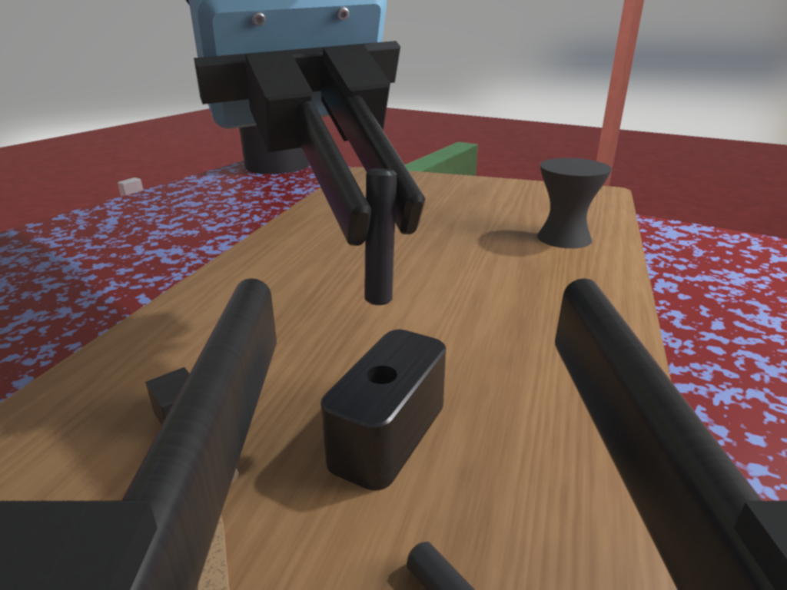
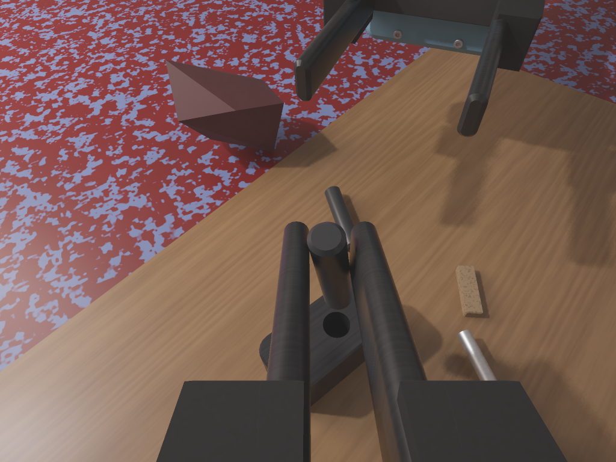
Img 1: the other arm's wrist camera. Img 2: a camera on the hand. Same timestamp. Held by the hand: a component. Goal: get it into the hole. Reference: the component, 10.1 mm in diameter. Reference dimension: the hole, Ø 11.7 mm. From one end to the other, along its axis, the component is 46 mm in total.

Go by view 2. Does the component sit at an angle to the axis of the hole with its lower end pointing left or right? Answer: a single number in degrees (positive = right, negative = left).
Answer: 5

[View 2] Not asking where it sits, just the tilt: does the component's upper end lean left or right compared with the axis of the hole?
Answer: left

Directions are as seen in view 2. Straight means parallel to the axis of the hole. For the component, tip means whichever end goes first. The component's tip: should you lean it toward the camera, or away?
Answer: toward

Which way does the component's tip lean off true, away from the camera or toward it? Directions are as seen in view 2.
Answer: Away

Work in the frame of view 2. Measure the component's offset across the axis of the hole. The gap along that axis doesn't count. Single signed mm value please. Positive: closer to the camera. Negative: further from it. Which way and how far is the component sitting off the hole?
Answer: 2.3
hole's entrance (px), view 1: (381, 374)
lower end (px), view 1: (378, 301)
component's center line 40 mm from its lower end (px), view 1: (381, 188)
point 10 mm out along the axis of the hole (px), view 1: (381, 352)
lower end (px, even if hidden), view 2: (338, 296)
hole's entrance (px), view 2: (336, 324)
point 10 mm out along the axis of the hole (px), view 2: (337, 314)
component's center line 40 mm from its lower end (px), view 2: (328, 247)
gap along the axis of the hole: 30.6 mm
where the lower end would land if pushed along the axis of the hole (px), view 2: (336, 329)
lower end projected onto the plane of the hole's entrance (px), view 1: (380, 371)

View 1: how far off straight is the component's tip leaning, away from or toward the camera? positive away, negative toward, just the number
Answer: -9°

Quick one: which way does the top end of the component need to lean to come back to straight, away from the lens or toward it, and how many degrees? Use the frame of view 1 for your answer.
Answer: Toward the lens, 9°
